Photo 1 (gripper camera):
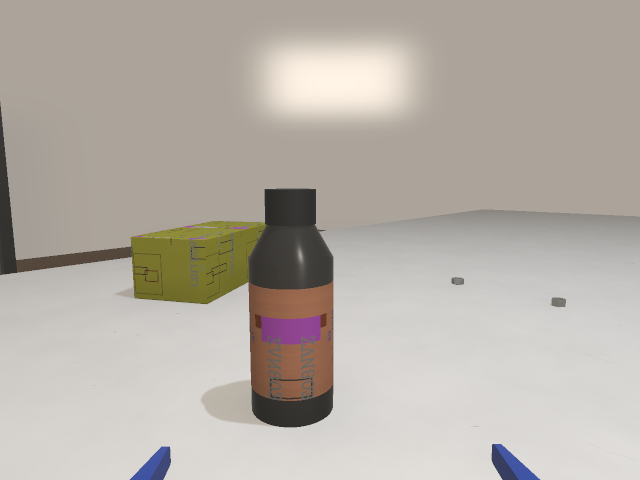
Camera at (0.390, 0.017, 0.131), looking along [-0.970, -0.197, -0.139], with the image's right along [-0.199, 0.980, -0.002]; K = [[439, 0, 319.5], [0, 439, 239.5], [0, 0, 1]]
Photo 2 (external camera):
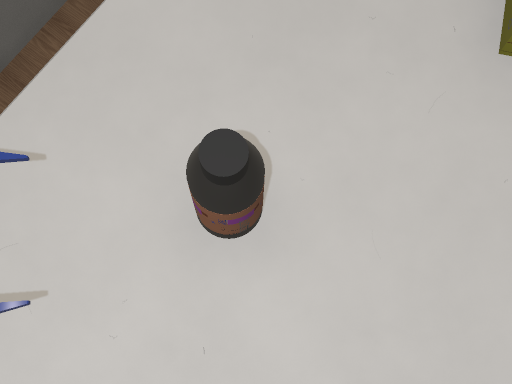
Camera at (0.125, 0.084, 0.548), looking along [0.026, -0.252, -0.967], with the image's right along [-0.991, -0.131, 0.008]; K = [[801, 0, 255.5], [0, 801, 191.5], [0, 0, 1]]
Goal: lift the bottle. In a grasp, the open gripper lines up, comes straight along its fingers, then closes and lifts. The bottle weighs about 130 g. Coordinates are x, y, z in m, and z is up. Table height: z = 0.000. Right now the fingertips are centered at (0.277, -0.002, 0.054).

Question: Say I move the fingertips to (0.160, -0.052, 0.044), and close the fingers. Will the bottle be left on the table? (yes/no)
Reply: no

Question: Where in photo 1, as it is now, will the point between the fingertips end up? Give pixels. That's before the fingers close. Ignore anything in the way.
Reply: (281, 333)

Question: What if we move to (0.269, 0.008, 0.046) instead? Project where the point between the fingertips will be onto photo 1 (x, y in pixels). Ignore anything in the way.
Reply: (371, 465)
